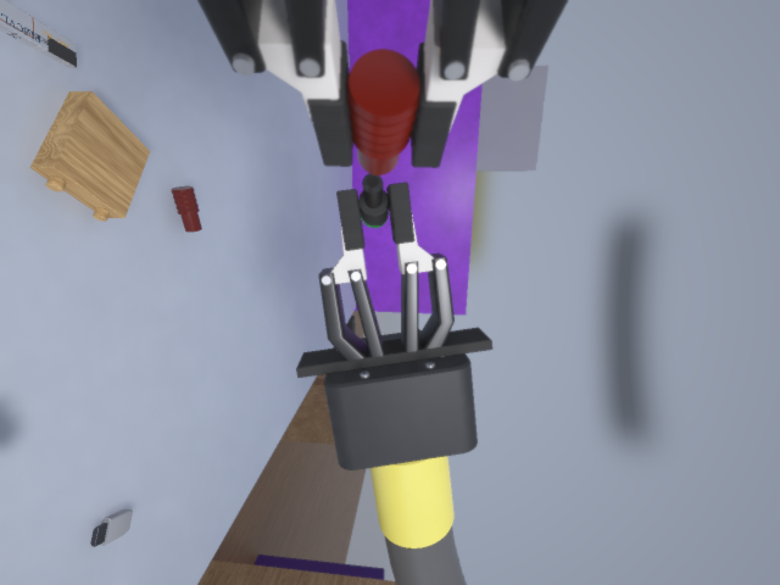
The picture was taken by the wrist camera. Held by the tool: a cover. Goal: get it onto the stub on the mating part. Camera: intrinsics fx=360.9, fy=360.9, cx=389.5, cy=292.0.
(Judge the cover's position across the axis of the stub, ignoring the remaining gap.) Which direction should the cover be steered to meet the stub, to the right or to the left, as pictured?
It should be steered to the left.

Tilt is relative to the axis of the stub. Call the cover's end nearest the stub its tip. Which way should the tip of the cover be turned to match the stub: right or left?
Right

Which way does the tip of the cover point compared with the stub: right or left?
Left

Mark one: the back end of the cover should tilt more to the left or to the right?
left

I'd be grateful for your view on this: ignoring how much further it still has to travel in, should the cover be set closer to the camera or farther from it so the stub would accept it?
closer
